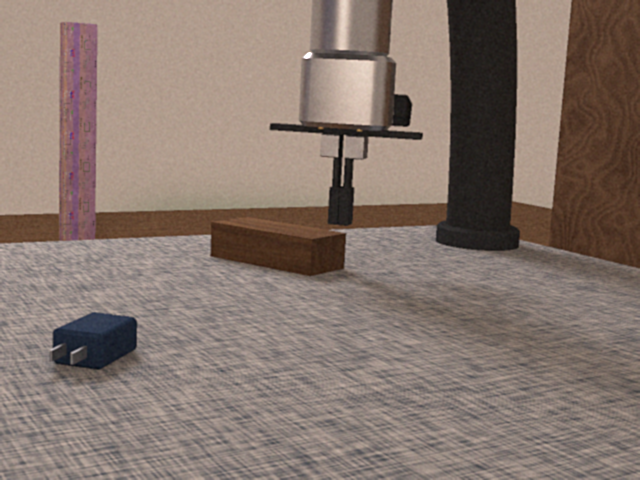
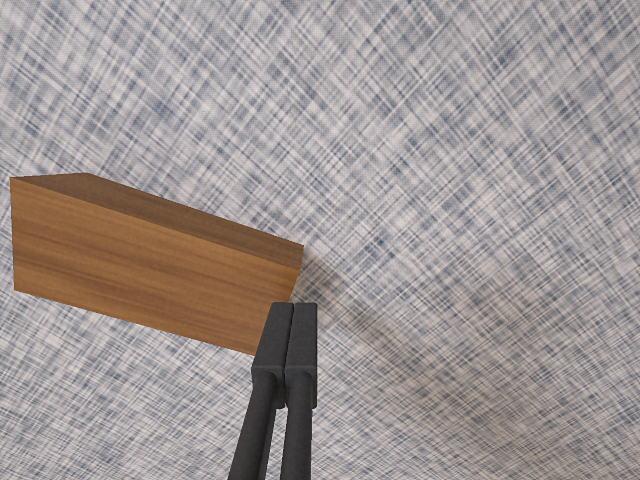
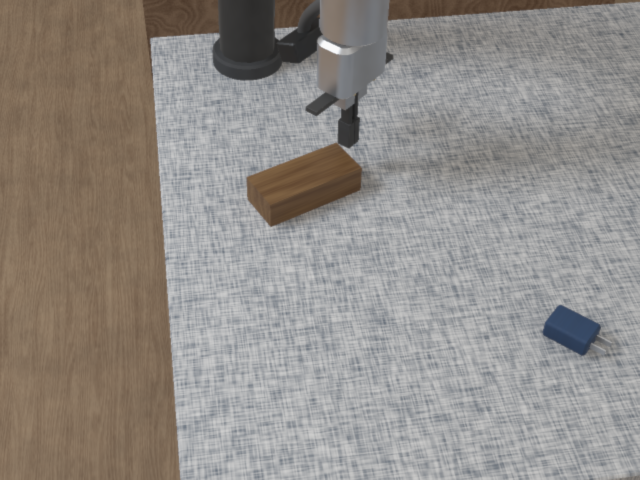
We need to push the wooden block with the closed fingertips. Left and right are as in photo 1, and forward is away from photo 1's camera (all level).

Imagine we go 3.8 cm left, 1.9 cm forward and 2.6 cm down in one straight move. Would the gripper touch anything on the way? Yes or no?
Yes
